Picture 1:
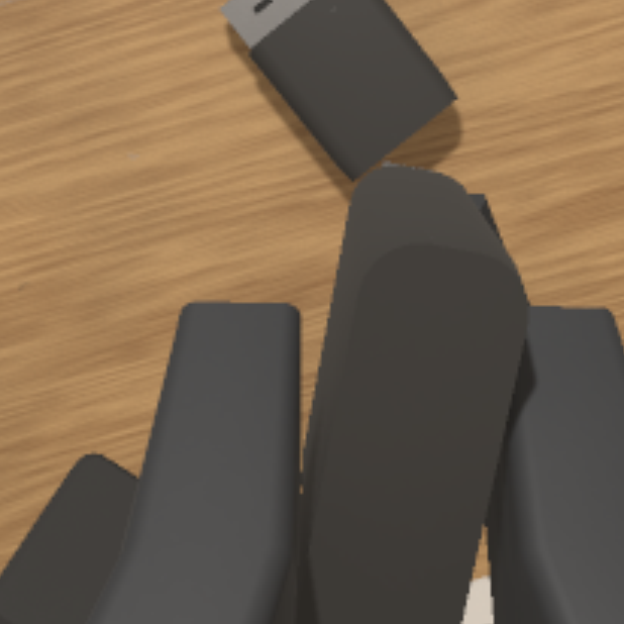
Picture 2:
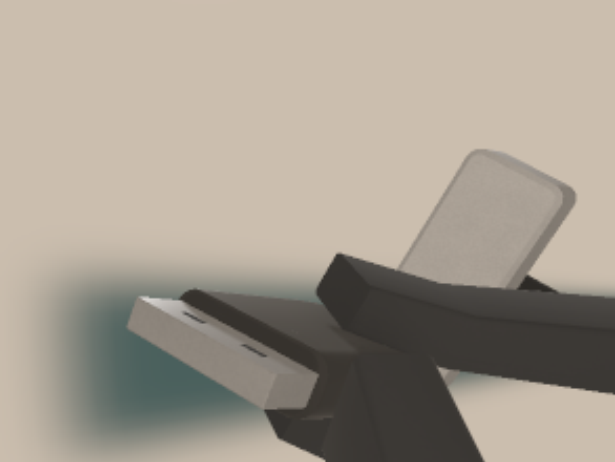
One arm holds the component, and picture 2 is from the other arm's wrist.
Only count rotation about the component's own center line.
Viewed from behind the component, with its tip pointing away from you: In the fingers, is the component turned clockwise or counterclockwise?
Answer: clockwise
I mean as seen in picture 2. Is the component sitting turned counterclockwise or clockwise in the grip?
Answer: counterclockwise
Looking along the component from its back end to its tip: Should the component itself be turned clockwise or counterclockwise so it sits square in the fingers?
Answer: counterclockwise
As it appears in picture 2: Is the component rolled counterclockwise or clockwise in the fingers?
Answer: counterclockwise
